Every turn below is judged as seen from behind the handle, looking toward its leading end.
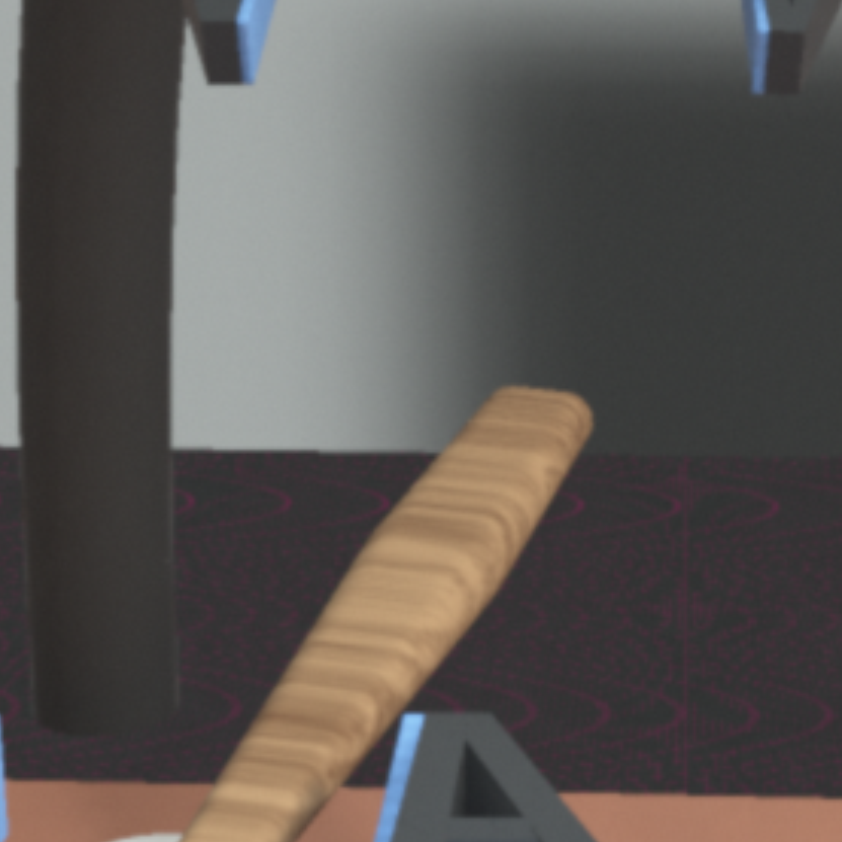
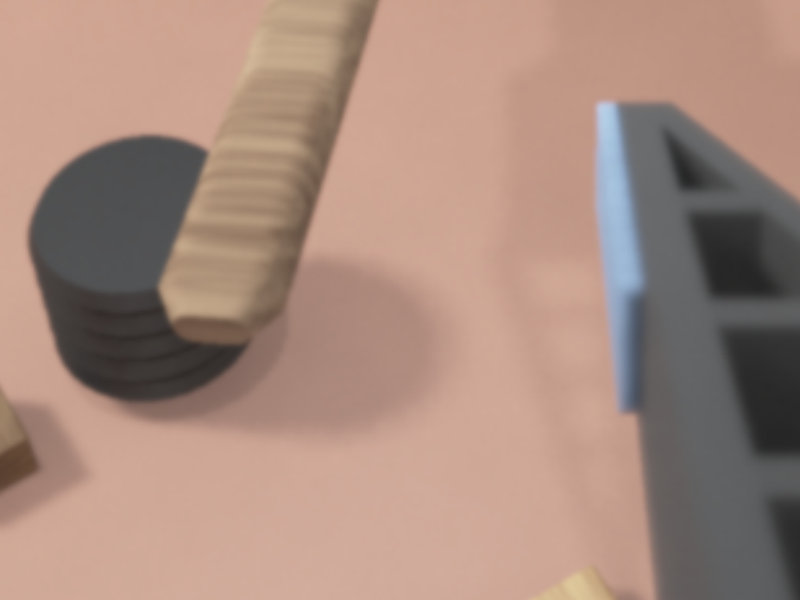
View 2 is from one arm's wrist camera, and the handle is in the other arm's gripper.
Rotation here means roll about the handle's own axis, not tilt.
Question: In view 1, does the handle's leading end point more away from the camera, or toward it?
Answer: away
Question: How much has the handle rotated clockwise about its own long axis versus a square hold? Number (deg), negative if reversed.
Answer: 5
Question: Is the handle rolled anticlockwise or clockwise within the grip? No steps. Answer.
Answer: clockwise
